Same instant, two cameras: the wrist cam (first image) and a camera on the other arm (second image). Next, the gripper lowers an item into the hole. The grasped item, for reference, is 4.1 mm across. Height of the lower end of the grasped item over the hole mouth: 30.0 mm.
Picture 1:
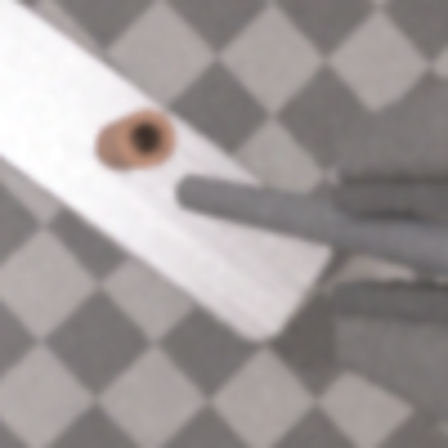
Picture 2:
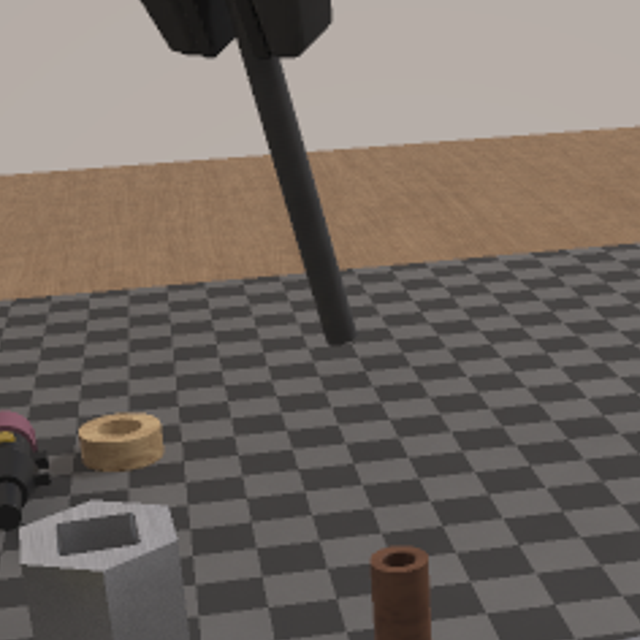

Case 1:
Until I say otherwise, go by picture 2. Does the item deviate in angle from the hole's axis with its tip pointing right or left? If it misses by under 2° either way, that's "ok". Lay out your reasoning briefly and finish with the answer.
Tip at (342, 338)
30 mm back along its center line: (276, 110)
If it were straight, that would be at (326, 95)
The difference has a component of 49.8 px left
At about 8.52 px/mm, that's 49.8 / 8.52 = 5.8 mm
Its back end leans asin(5.8 / 30) = 11° that way, so its tip points right
Final answer: Right
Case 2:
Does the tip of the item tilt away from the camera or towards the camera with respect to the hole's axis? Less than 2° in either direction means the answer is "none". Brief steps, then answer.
If it were straight, the item would be seen about 73° from end-on
It's seen about 66° from end-on
Its back end leans 73 - 66 = 7° towards the camera, so its tip points away from the camera
Final answer: Away
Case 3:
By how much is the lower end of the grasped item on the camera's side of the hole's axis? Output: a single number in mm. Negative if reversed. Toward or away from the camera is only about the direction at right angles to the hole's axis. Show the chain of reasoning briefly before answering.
Tip at (342, 338), hole at (399, 558)
Gap along the axis ≈ 30.0 mm
Pushed straight in, it lands at (355, 548)
Its miss has a component of 12.8 px away from the camera
Scale that way ≈ 3.28 px/mm
Offset = 12.8 / 3.28 = 3.9 mm
Final answer: -3.9
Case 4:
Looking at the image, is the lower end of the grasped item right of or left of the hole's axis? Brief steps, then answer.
Tip at (342, 338), hole at (399, 558)
Gap along the axis ≈ 30.0 mm
Pushed straight in, it lands at (355, 548)
Its miss has a component of 42.4 px left
Scale that way ≈ 7.39 px/mm
Offset = 42.4 / 7.39 = 5.7 mm
Final answer: Left
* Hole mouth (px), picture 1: (147, 138)
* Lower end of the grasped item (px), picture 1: (191, 192)
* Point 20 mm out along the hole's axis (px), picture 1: (173, 131)
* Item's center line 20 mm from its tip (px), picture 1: (275, 210)
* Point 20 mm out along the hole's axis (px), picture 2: (391, 419)
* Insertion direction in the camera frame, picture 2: [0.04, 0.91, 0.41]
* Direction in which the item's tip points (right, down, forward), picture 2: [0.23, 0.82, 0.52]
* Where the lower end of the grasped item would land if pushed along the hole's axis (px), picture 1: (149, 192)
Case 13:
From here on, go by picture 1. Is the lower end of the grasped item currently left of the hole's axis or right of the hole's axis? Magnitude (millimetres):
0.2 mm right
